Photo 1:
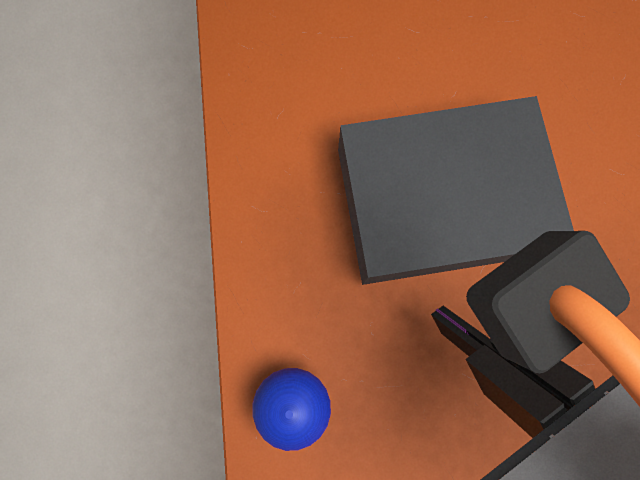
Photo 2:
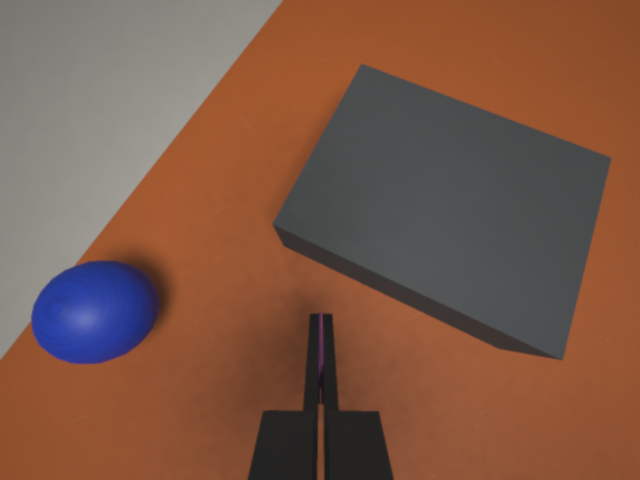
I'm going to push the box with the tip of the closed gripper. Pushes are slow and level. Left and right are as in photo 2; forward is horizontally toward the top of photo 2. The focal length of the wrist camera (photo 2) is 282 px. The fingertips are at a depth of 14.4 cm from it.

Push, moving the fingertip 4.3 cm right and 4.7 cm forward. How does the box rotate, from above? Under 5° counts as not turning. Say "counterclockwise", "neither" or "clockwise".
neither

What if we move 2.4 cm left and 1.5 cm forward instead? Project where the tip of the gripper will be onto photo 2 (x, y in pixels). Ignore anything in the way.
(275, 300)

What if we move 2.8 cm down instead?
(321, 327)

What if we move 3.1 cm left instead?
(259, 329)
